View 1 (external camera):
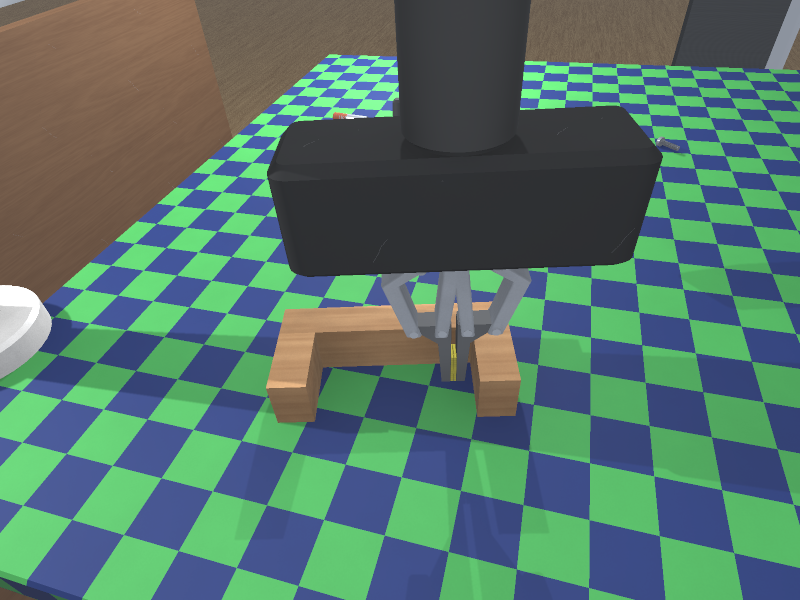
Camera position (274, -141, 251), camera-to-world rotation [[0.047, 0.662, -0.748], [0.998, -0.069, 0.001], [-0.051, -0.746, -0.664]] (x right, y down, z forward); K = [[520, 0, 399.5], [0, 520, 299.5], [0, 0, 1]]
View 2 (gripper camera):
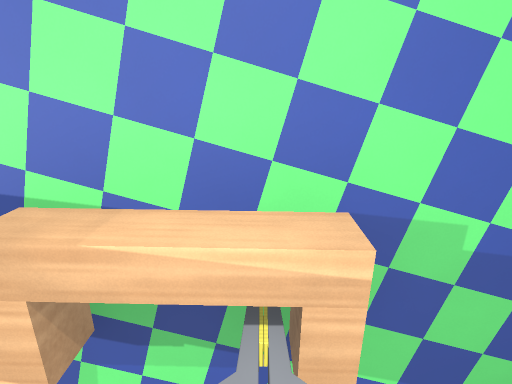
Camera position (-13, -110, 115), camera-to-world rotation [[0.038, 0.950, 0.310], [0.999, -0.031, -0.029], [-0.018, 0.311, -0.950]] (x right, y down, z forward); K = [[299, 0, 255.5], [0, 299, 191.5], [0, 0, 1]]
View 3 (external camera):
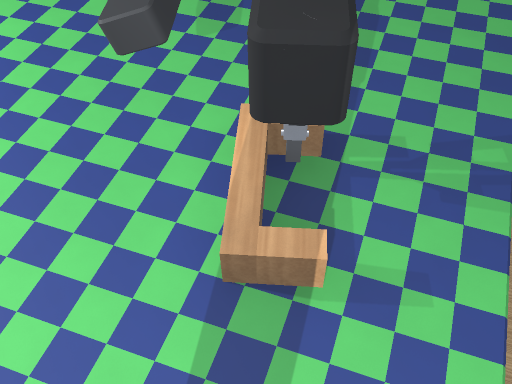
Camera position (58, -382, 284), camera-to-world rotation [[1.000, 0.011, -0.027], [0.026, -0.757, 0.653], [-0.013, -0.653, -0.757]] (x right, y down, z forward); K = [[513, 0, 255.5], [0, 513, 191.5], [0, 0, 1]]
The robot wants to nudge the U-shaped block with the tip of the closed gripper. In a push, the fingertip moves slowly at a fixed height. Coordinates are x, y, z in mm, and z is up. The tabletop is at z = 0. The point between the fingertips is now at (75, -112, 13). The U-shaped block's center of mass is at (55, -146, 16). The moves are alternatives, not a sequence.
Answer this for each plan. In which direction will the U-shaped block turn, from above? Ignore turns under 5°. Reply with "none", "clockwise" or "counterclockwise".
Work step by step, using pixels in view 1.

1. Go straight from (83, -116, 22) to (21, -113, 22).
Center of mass: (394, 349)
Path: (448, 374) to (441, 301)
Looking along the push, its line passes 31 mm right of the center of mass.
Pushing on the right turns it counterclockwise.
Answer: counterclockwise

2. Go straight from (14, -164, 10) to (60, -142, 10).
Center of mass: (394, 349)
Path: (366, 313) to (402, 361)
Looking along the push, its line passes 1 mm left of the center of mass.
That leaves almost no lever to turn it.
Answer: none

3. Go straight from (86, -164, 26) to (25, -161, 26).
Center of mass: (394, 349)
Path: (363, 381) to (368, 307)
Looking along the push, its line passes 17 mm left of the center of mass.
Pushing on the left turns it clockwise.
Answer: clockwise

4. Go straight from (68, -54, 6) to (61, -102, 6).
Center of mass: (394, 349)
Path: (545, 365) to (466, 362)
The line of the push goes through the center of mass.
That leaves almost no lever to turn it.
Answer: none

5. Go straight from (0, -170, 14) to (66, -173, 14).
Center of mass: (394, 349)
Path: (357, 295) to (350, 368)
Looking along the push, its line passes 27 mm right of the center of mass.
Pushing on the right turns it counterclockwise.
Answer: counterclockwise
